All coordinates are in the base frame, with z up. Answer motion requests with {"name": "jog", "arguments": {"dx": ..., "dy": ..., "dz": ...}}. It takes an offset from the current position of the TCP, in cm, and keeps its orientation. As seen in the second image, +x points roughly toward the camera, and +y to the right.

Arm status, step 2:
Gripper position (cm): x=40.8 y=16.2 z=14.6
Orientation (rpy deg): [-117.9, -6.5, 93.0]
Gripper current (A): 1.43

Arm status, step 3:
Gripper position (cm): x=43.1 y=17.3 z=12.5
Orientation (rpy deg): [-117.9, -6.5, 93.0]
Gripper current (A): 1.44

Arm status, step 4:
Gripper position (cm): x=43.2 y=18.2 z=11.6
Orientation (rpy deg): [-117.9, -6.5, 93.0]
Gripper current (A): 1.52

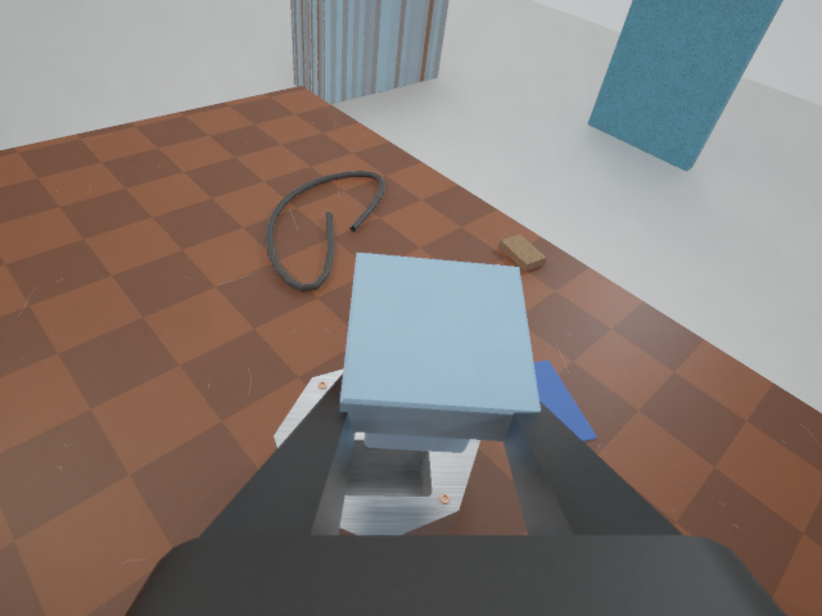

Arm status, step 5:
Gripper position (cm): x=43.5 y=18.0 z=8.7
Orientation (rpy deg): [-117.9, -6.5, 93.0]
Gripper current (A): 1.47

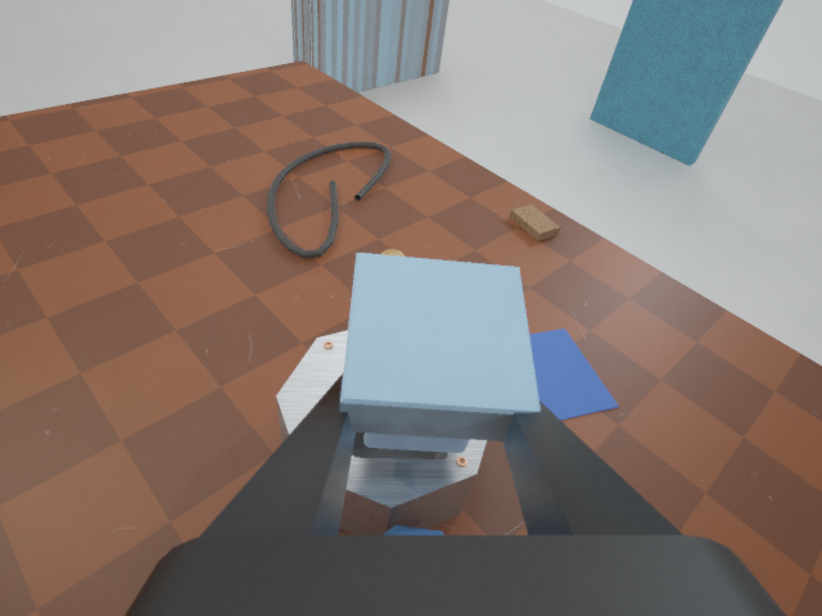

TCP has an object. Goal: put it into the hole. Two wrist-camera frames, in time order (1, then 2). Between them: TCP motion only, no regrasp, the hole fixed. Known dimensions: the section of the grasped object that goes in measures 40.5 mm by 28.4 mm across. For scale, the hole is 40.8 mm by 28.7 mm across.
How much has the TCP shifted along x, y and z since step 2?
x=2.7 y=1.8 z=-5.9

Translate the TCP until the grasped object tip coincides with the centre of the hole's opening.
{"name": "jog", "arguments": {"dx": -0.4, "dy": -0.5, "dz": -1.5}}

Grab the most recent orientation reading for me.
[-117.9, -6.5, 93.0]
